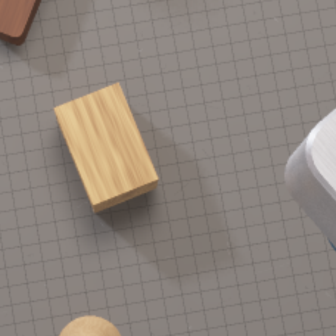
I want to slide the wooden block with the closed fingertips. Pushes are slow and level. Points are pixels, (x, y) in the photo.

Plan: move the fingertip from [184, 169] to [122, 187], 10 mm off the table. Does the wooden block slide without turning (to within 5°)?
No

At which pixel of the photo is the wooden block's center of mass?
[106, 149]

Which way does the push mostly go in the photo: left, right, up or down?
left
